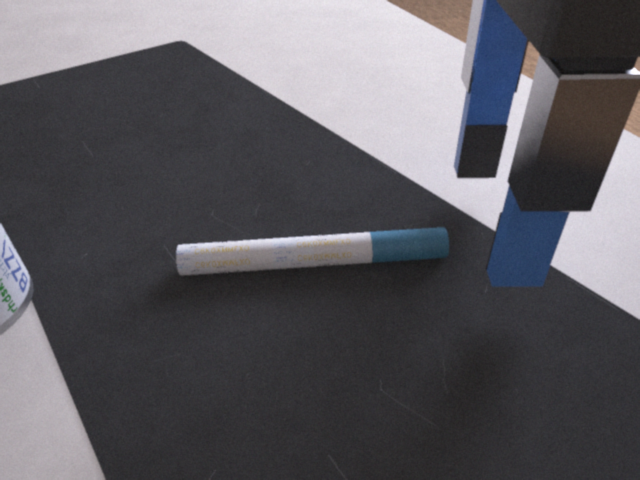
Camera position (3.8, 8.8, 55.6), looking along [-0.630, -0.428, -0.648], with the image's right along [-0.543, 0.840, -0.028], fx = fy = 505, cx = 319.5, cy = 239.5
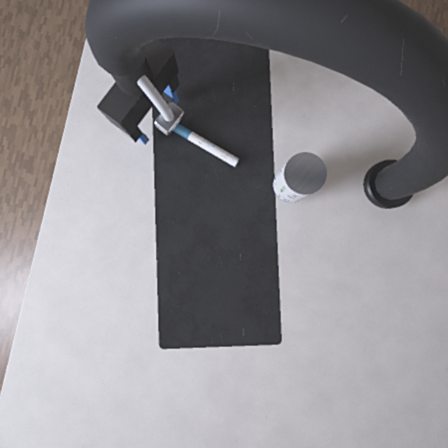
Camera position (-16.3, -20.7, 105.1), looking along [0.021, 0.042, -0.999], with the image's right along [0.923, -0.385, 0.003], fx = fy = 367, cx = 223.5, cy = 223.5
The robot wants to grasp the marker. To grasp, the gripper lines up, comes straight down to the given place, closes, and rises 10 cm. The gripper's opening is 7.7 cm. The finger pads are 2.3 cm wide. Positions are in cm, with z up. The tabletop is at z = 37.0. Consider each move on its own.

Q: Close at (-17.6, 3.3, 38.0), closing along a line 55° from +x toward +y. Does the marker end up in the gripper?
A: No

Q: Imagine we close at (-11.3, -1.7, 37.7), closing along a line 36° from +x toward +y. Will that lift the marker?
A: Yes.

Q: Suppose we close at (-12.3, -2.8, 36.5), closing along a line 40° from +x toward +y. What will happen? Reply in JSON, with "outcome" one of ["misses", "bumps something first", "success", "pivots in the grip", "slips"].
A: {"outcome": "bumps something first"}
